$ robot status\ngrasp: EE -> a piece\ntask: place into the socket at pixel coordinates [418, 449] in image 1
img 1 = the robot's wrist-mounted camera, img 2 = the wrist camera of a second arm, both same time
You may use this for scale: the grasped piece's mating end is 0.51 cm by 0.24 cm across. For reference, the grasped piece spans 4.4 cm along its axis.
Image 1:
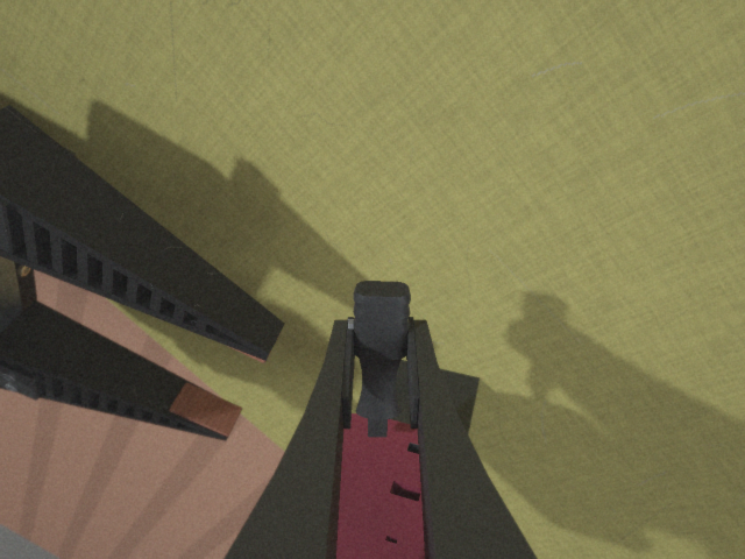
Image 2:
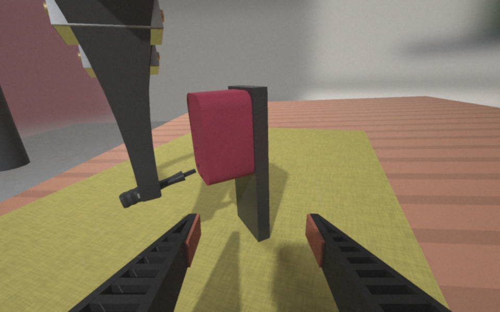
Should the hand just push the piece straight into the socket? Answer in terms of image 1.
No. Tilt the piece's rear end 11 degrees toward the camera, pivoting on its tip. Twist it 18 degrees clockwise, as seen from its rear end. Shift the piece 11.0 mm right and 0.8 mm toward the camera. Then guide it straight in.
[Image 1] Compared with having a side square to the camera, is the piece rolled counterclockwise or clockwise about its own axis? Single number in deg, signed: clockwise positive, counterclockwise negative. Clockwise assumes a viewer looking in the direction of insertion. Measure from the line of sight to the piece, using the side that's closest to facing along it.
-1
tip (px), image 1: (377, 434)
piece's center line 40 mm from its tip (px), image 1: (381, 302)
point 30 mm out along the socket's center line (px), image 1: (424, 373)
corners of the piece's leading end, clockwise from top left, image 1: (367, 430), (386, 431), (387, 437), (367, 437)
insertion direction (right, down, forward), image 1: [0.00, 0.79, 0.61]
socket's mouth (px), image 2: (198, 166)
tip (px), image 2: (195, 170)
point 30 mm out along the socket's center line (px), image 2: (152, 176)
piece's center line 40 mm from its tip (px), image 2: (129, 198)
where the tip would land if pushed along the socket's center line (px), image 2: (202, 168)
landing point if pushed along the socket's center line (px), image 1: (377, 444)
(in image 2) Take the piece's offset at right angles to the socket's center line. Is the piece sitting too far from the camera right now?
No
